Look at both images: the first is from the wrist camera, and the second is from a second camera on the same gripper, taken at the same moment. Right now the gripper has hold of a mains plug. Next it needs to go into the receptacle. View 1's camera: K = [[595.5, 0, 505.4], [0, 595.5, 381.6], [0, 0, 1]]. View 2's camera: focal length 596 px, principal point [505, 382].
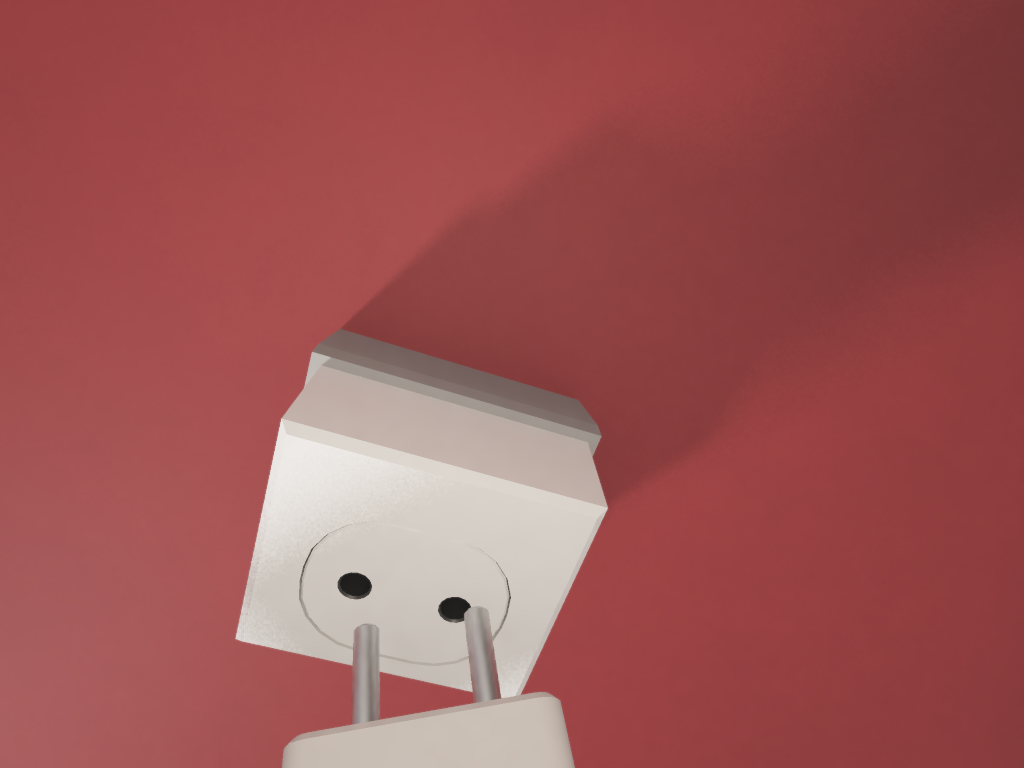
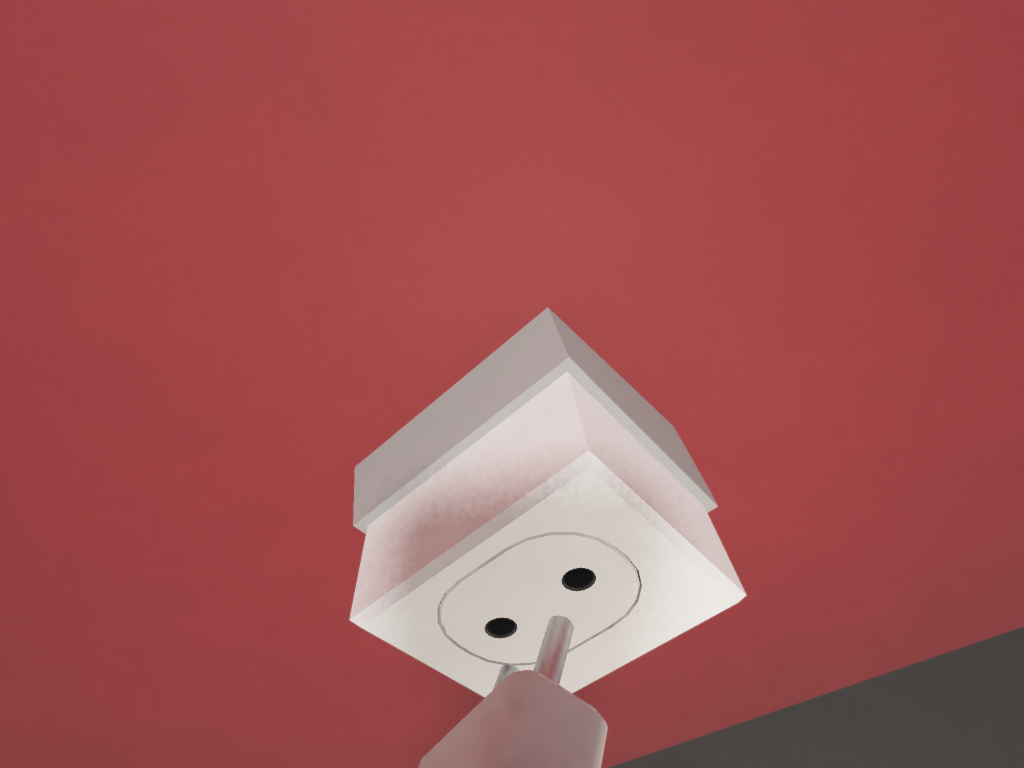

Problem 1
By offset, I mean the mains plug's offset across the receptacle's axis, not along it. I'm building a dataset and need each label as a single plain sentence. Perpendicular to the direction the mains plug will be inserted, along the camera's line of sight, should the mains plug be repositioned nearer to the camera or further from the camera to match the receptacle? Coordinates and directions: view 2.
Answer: It should be repositioned nearer to the camera.
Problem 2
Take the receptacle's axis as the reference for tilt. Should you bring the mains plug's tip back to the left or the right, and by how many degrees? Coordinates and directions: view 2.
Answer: The left, 21°
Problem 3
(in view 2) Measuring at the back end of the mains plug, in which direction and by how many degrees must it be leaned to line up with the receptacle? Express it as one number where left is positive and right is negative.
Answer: -21°
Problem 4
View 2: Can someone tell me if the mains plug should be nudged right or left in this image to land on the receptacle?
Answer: It should be nudged right.
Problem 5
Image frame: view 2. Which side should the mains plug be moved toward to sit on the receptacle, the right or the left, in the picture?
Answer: right
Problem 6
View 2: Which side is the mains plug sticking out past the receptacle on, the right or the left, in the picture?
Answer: left
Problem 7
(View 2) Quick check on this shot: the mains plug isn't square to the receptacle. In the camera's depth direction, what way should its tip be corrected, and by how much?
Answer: Toward the camera, 5°
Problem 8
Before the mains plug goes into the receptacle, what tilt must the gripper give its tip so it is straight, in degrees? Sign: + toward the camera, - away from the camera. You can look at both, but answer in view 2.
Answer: +5°
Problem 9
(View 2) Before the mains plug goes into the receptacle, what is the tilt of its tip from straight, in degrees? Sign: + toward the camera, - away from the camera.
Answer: -5°
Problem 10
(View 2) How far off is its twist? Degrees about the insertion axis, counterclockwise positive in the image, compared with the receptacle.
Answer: +21
